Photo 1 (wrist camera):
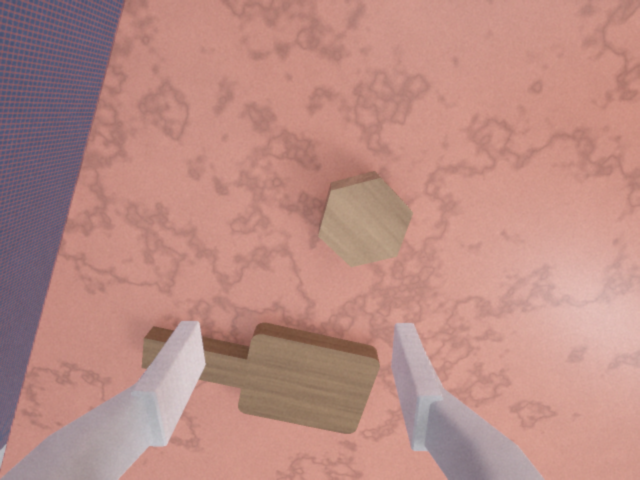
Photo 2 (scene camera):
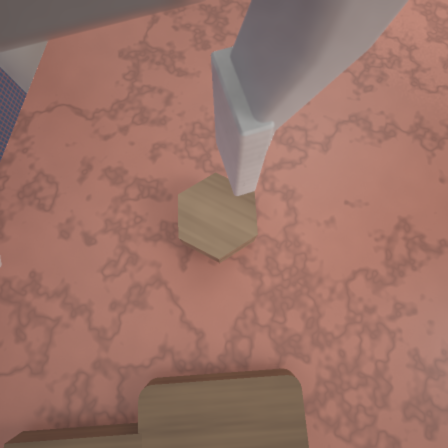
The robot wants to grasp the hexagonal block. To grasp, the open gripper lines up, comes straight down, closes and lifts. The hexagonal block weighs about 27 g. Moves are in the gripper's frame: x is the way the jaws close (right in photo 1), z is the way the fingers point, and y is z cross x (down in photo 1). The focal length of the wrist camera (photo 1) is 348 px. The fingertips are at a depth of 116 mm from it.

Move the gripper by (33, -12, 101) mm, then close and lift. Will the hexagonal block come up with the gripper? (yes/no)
yes
